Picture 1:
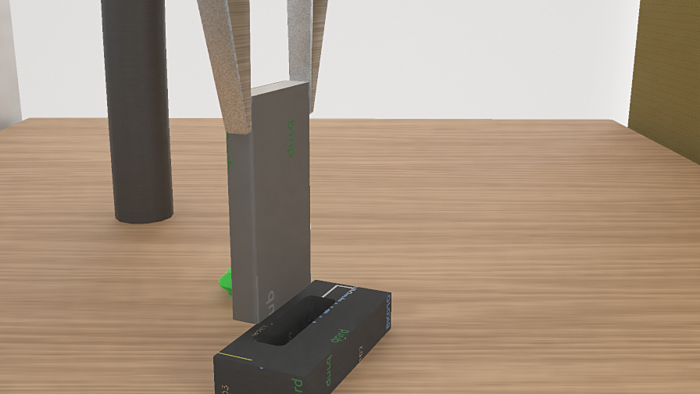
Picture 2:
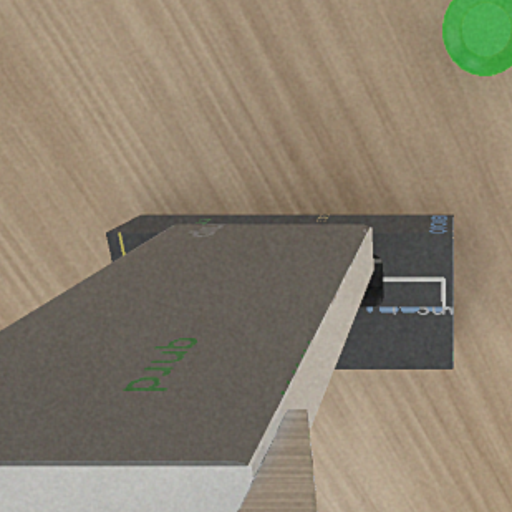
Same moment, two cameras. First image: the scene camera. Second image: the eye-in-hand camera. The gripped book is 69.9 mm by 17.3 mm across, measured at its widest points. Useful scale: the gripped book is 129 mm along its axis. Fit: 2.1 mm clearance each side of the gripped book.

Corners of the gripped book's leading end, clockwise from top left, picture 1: (231, 319), (288, 279), (312, 283), (257, 324)
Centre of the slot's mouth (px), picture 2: (284, 280)
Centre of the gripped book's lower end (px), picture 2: (272, 248)
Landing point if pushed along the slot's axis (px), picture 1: (274, 314)
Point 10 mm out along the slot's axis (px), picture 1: (296, 303)
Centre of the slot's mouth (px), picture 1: (296, 318)
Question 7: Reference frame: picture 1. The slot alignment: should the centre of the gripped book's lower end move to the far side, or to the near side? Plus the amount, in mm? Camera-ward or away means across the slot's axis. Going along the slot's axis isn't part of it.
7.5 mm to the near side
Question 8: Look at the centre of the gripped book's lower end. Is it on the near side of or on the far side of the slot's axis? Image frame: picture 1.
Far side
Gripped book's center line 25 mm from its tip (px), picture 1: (273, 261)
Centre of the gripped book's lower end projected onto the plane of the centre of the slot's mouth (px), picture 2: (280, 240)
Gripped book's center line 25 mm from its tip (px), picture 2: (249, 273)
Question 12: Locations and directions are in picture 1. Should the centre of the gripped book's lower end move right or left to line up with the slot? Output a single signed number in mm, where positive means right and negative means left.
13.5
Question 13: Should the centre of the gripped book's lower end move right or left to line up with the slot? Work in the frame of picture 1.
Right
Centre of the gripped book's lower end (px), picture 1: (274, 300)
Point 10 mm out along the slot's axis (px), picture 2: (276, 290)
